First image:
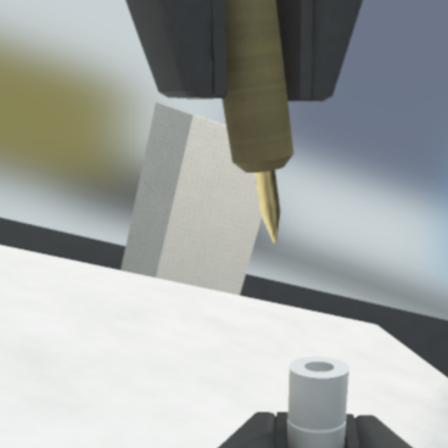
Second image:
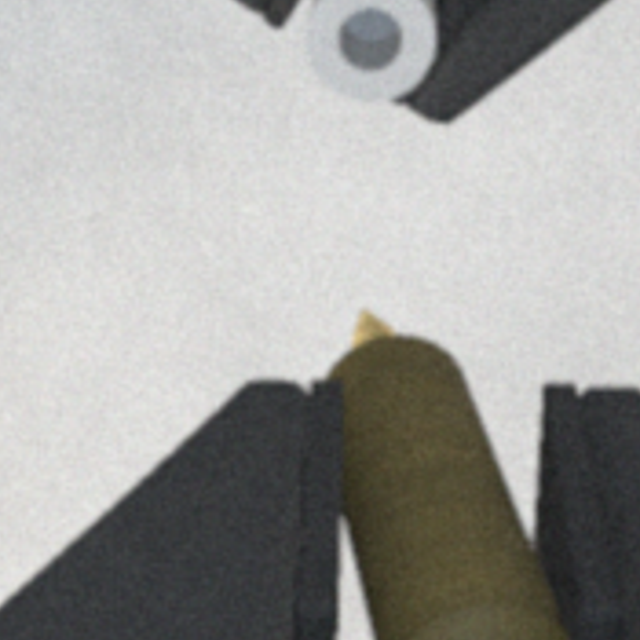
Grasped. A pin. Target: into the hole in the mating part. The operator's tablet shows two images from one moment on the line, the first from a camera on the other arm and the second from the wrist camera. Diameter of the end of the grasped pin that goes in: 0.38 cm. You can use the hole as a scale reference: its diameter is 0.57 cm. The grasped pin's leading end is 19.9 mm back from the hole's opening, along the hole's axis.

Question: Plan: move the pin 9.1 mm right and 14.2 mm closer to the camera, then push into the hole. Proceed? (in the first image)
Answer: No. Tilt the pin's tail end 9 degrees right and 3 degrees farther from the camera, pivoting on its tip. Then make that move, and guide it straight in.
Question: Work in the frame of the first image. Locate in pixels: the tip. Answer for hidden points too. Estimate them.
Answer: (275, 242)
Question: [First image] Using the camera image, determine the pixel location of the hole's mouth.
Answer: (319, 366)
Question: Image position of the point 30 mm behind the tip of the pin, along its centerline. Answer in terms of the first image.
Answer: (250, 66)
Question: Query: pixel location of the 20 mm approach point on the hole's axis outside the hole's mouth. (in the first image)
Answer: (324, 258)
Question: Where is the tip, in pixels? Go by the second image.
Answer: (364, 311)
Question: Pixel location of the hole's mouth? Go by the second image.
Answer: (370, 39)
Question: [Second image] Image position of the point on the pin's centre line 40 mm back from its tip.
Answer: (453, 590)
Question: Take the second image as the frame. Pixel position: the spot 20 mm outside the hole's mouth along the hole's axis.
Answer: (365, 113)
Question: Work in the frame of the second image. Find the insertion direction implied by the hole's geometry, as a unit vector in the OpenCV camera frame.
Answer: [0.02, -0.44, 0.90]
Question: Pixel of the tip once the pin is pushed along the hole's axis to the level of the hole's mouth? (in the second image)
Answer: (368, 221)
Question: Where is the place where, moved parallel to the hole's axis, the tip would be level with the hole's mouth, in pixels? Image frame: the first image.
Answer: (273, 340)
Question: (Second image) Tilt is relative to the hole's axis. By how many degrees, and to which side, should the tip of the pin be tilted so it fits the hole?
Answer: 9° to the right
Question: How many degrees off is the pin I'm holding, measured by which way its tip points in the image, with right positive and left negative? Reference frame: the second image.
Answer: -9°
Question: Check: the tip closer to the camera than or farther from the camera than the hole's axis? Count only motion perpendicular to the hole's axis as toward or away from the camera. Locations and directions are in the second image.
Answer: farther
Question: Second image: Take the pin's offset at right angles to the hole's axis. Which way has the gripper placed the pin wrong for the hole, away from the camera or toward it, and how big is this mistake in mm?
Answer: Away from the camera, 16.8 mm.
